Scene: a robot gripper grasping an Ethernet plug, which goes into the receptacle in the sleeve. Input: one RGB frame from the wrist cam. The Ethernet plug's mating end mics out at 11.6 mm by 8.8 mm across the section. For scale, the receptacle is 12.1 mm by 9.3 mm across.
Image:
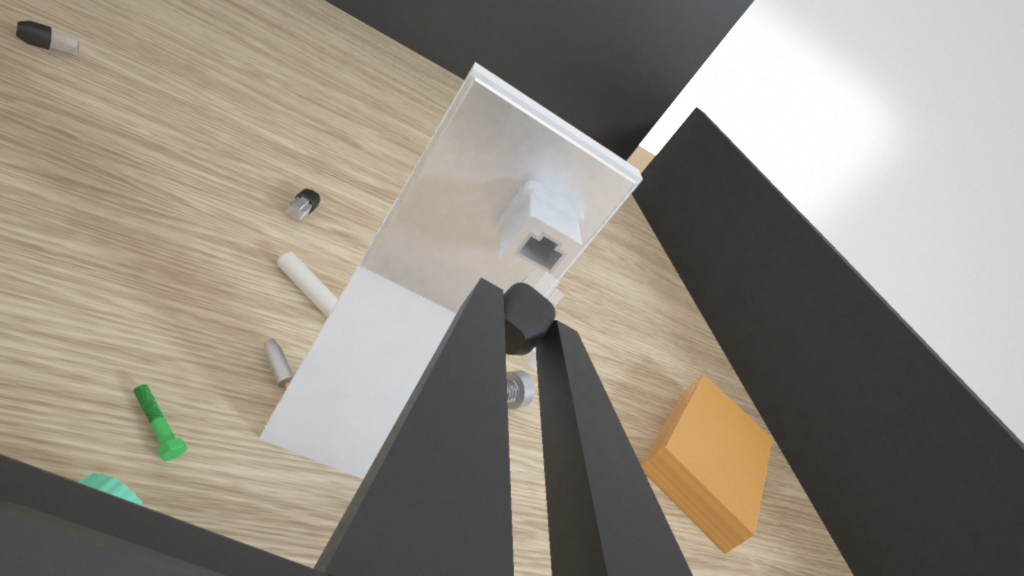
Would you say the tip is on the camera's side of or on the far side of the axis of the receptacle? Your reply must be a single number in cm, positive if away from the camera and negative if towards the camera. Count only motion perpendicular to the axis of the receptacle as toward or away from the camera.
0.00

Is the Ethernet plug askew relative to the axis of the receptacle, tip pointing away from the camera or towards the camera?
away

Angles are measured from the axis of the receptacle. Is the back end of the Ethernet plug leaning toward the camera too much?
Yes

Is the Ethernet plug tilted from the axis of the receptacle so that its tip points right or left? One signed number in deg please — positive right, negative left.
+16.9

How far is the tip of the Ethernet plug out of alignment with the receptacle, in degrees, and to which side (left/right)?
16.9 degrees, right

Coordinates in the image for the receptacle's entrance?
[540, 253]

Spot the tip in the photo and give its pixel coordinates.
[542, 289]

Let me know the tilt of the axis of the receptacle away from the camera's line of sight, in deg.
31.1°

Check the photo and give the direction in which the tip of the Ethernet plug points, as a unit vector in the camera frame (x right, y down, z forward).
[0.32, -0.35, 0.88]

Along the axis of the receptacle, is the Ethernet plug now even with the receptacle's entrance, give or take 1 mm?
no

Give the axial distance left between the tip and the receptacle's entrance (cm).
2.04 cm

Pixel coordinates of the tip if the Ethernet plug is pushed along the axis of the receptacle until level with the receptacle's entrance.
[540, 253]

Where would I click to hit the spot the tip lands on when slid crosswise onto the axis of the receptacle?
[542, 289]
